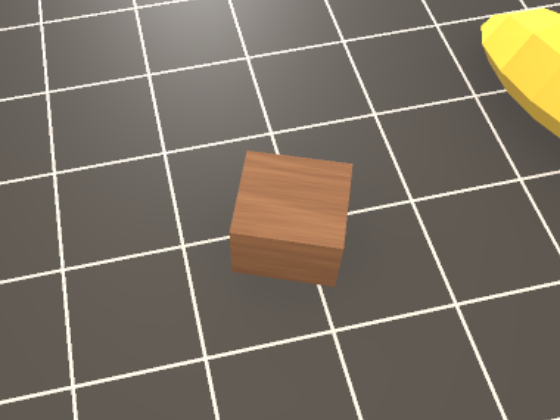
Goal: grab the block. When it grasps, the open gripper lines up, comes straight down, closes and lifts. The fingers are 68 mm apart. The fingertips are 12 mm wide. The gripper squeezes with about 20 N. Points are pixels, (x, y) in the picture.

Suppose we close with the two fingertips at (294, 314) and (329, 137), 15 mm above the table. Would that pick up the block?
Yes.
